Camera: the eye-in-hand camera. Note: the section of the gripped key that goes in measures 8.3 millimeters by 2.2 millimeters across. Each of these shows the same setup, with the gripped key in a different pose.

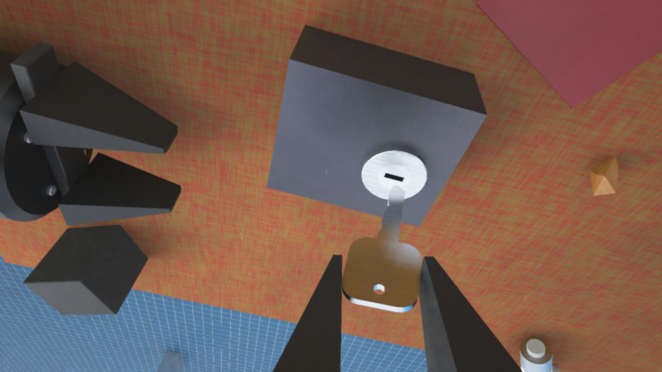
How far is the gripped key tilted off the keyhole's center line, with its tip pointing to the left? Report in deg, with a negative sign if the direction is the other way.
-7
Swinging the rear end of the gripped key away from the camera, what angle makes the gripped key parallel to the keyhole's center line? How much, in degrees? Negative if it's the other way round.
-2
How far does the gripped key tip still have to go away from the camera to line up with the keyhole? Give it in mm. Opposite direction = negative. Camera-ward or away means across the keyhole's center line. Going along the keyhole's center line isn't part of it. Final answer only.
-1.9
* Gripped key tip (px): (396, 187)

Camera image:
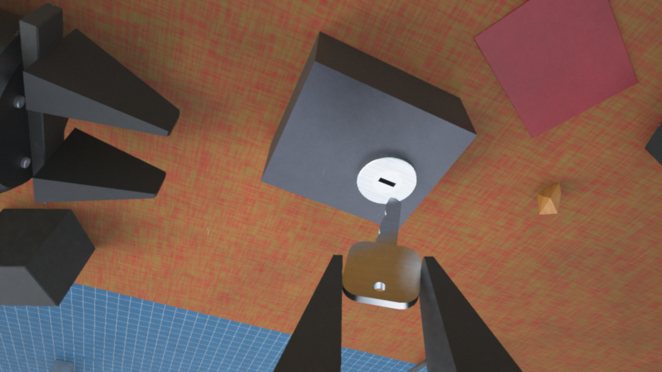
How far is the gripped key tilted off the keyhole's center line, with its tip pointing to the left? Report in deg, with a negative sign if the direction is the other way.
-9
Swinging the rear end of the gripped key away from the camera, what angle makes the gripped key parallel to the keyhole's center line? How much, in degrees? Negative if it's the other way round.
6
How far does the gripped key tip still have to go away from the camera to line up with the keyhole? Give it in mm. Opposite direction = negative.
2.0
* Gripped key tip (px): (392, 199)

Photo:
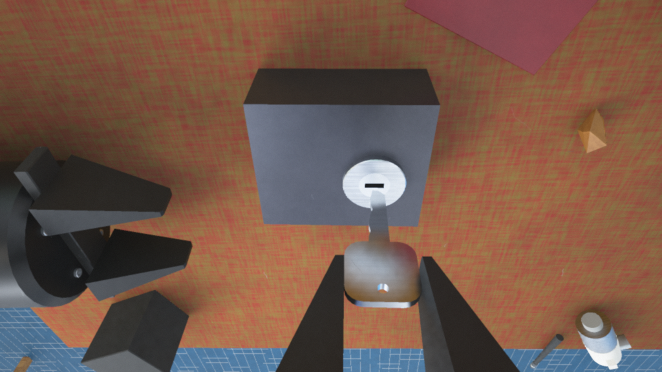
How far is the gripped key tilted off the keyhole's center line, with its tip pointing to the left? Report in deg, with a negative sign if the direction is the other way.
0
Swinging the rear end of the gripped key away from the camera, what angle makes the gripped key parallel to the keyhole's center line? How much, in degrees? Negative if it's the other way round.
0
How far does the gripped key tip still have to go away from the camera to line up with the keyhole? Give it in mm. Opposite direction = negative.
0.0
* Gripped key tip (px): (374, 192)

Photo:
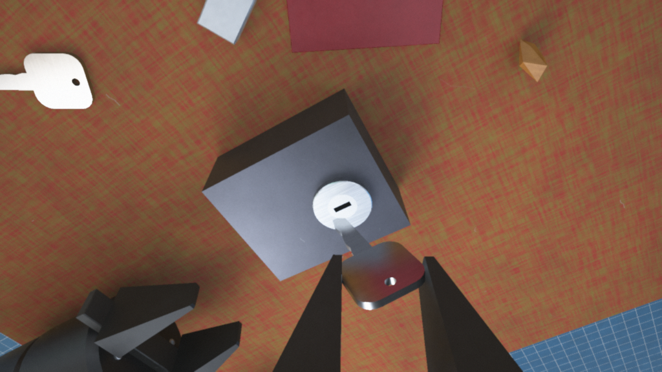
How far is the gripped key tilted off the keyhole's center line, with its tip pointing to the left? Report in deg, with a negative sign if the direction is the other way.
20
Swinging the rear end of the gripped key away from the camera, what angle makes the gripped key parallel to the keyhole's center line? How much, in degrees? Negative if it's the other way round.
9
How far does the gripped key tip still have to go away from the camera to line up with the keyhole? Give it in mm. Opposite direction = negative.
0.3
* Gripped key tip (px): (335, 220)

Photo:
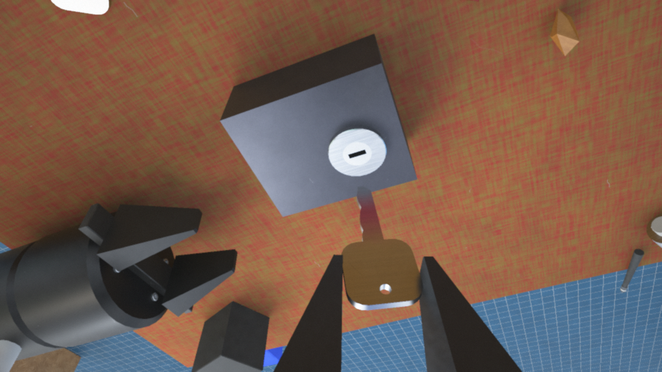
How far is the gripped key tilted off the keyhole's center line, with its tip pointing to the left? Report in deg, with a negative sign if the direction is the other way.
6
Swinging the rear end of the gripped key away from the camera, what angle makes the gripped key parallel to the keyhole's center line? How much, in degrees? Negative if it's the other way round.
-3
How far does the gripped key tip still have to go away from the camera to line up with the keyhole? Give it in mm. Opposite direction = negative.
0.1
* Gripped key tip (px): (360, 188)

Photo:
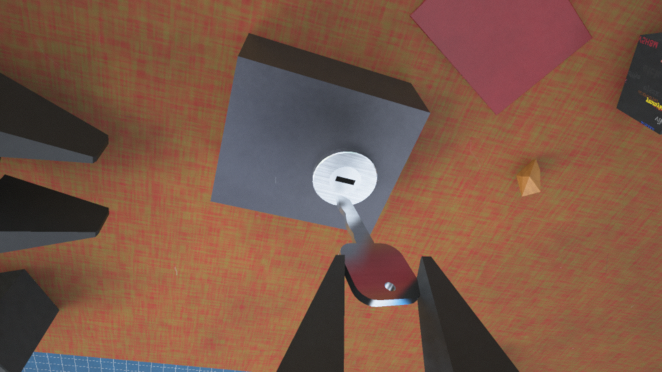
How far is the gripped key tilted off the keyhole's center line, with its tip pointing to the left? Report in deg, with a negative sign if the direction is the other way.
14
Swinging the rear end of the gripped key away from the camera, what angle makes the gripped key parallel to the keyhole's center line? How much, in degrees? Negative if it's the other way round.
-6
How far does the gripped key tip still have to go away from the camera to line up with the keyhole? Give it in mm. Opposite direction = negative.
-6.3
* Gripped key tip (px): (338, 197)
